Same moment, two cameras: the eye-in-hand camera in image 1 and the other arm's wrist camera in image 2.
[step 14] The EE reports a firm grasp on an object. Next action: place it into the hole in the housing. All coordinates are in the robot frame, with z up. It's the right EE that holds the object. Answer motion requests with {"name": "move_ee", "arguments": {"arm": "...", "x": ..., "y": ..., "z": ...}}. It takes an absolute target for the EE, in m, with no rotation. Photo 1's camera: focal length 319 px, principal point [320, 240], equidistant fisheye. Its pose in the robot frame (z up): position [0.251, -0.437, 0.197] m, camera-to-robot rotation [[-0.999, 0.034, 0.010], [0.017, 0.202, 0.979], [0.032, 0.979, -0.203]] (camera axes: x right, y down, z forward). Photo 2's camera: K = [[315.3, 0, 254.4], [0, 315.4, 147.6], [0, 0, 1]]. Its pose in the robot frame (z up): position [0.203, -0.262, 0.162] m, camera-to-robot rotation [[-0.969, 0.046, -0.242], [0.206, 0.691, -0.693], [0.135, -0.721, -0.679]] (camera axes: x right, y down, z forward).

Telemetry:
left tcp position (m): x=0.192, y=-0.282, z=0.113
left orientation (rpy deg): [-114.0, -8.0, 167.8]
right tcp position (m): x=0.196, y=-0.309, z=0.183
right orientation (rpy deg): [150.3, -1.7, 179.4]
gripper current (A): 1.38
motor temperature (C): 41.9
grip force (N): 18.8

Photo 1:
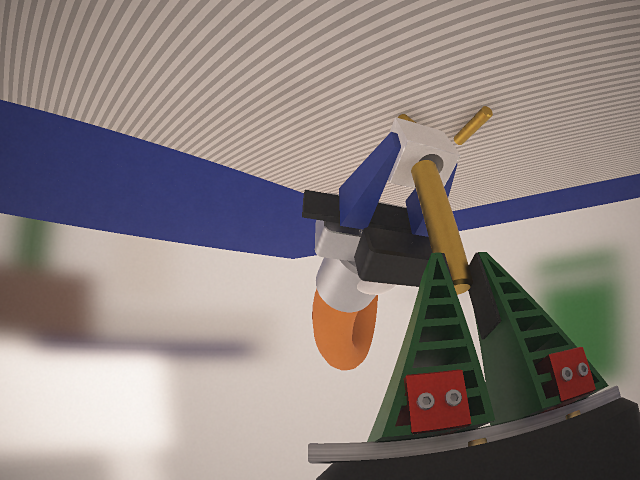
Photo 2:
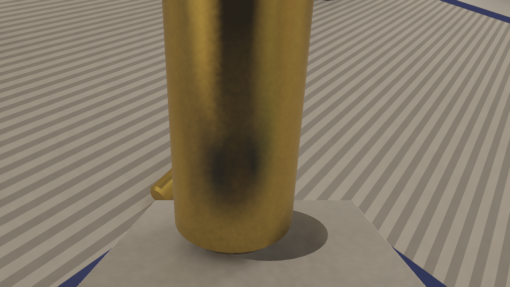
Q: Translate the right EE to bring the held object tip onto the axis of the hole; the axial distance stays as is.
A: {"name": "move_ee", "arguments": {"arm": "right", "x": 0.192, "y": -0.309, "z": 0.183}}
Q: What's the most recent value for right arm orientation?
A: [150.3, -1.7, 179.4]
